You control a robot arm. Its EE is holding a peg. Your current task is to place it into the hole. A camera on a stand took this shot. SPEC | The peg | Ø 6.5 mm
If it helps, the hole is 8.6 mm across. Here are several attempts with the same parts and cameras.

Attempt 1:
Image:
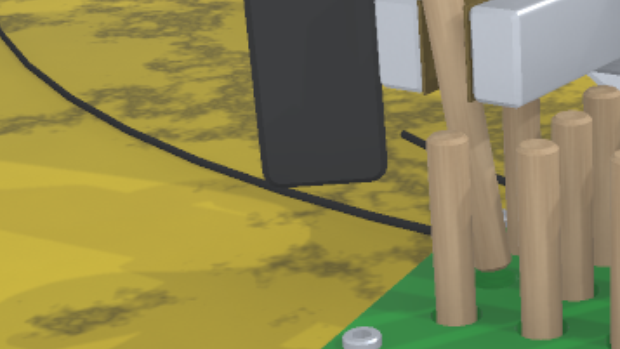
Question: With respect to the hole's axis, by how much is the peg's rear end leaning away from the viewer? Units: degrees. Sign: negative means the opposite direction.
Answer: 5

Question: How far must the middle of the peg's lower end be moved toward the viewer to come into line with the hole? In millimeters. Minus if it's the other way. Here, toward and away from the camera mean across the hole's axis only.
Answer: -1.6

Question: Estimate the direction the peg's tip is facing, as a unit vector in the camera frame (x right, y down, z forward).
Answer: [0.17, 0.94, 0.29]

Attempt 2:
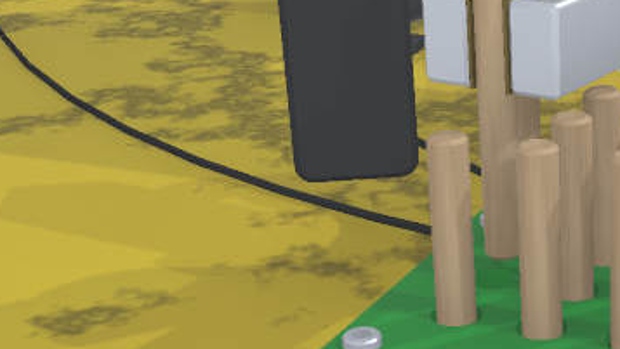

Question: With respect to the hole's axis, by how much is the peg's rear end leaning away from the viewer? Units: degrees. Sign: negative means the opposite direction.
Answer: 0

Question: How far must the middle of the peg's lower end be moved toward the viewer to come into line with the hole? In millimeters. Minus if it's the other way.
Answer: 4.1

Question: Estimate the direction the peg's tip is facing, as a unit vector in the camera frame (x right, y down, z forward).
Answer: [0.03, 0.92, 0.39]

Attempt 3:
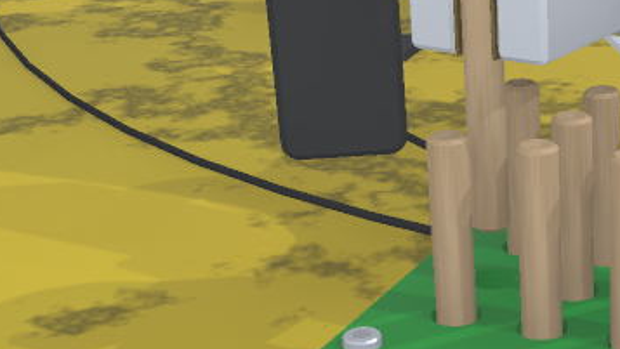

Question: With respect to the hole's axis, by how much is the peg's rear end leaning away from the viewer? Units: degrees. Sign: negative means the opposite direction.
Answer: 0

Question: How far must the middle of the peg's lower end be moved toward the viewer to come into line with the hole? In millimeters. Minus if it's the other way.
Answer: 0.0

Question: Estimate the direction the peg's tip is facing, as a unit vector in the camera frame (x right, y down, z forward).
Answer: [0.03, 0.92, 0.38]

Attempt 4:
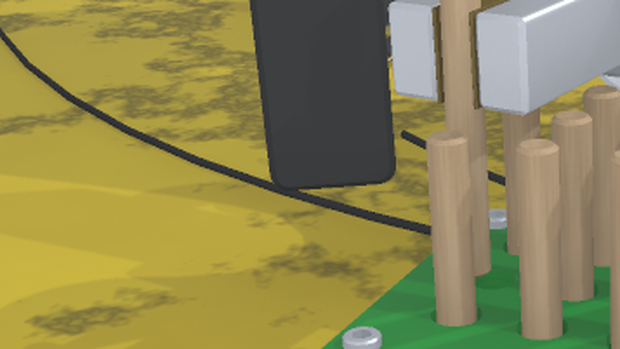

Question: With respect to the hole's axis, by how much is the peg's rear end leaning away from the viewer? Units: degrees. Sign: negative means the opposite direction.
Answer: 0

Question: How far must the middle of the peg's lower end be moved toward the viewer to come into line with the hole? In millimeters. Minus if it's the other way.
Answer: -1.3

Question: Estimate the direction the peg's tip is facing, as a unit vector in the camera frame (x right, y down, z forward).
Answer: [0.03, 0.93, 0.38]

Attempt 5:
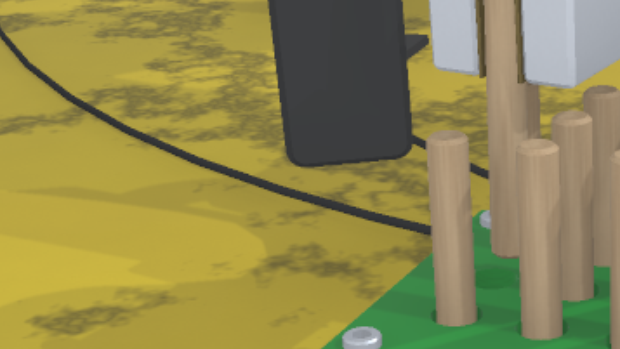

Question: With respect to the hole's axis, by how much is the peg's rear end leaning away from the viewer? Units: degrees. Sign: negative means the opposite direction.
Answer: 2

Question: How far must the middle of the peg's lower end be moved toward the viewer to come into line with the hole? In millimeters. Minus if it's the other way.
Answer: -3.4

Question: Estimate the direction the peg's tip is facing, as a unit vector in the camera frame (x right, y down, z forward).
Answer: [0.02, 0.94, 0.35]

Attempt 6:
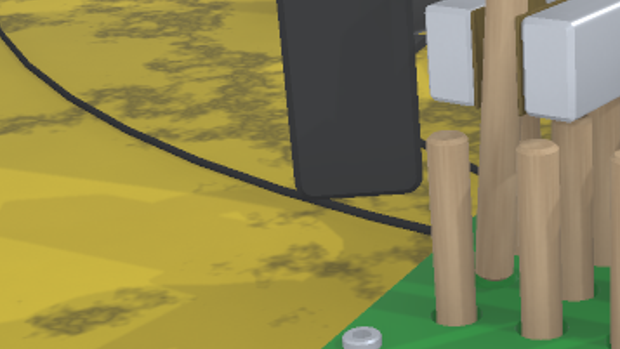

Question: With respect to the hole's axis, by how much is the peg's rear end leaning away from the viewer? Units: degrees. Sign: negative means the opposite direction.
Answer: -4

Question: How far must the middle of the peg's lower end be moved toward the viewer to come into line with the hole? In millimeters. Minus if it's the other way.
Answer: -3.8

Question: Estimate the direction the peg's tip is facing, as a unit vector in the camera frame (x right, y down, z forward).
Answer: [-0.05, 0.89, 0.44]

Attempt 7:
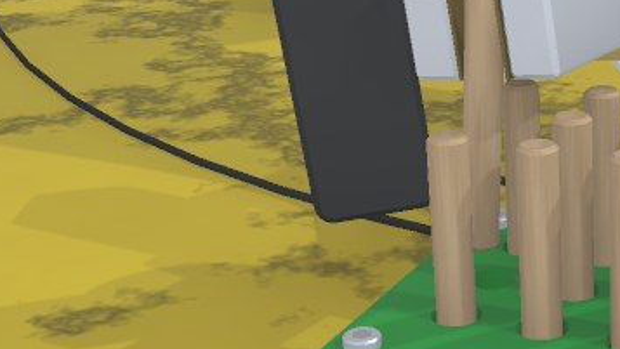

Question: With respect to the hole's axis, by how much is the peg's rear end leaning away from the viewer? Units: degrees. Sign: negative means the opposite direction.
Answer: 0

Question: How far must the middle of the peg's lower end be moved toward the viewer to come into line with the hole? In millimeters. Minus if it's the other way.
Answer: 3.3

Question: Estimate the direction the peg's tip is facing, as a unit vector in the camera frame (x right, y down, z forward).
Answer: [-0.03, 0.92, 0.38]

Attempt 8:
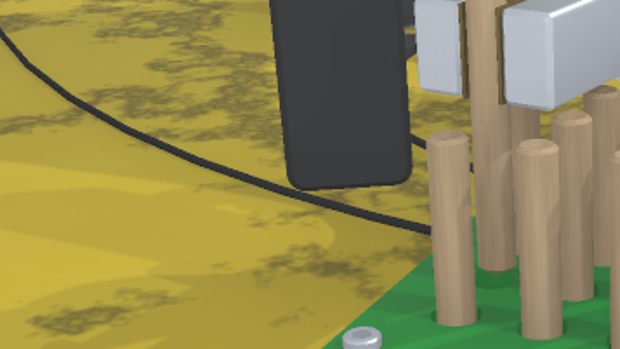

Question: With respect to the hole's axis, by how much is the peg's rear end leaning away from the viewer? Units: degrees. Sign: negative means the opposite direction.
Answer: 0

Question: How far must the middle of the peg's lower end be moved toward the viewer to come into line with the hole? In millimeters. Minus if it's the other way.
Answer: -0.5

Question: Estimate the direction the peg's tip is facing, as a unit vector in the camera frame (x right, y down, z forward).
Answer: [0.03, 0.92, 0.39]
